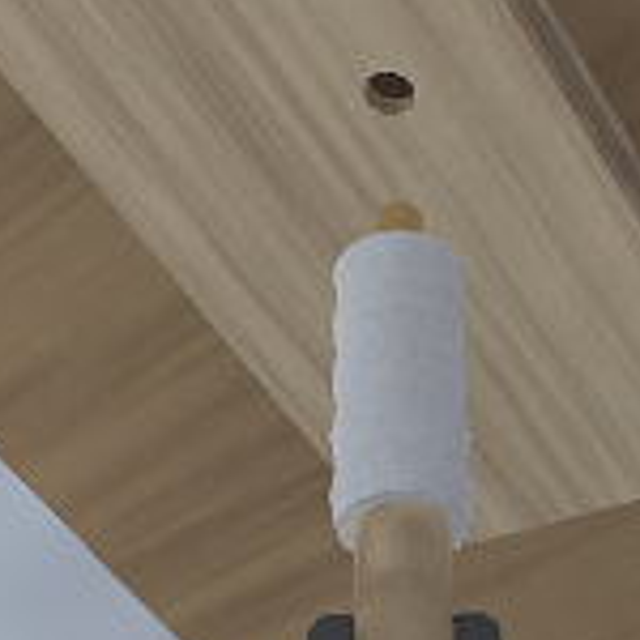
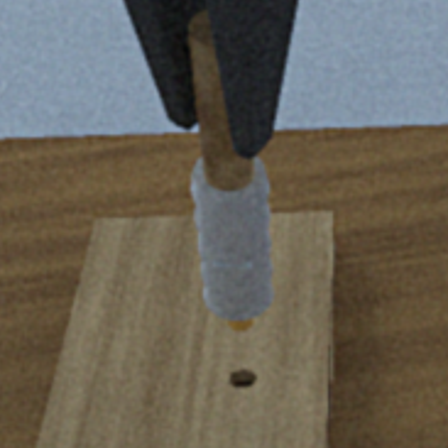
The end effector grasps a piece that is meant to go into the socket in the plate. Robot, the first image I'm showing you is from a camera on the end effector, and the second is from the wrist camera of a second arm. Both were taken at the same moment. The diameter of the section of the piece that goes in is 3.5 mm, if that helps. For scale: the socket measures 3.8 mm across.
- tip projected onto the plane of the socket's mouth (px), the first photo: (424,115)
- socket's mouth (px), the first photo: (389,93)

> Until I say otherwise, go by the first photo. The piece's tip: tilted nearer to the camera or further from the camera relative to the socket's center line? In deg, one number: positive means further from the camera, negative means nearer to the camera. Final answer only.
-5
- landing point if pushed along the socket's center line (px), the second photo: (251,392)
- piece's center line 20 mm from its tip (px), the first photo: (401,450)
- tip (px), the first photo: (398,218)
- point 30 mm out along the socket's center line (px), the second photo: (213,192)
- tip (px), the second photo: (240,321)

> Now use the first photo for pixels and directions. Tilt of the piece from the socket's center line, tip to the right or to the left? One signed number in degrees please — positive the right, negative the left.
-11
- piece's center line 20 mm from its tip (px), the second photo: (232,210)

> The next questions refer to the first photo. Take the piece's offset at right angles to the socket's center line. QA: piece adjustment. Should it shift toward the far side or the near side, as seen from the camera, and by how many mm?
Near side, 1 mm

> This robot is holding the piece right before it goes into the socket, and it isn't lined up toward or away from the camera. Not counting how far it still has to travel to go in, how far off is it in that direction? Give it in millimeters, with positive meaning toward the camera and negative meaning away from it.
-1 mm
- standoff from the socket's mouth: 1.2 cm
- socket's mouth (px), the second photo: (242,378)
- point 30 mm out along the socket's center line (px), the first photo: (309,370)

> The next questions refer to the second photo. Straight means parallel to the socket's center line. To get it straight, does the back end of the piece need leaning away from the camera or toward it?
Away from the camera

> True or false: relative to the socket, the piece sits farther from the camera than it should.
False
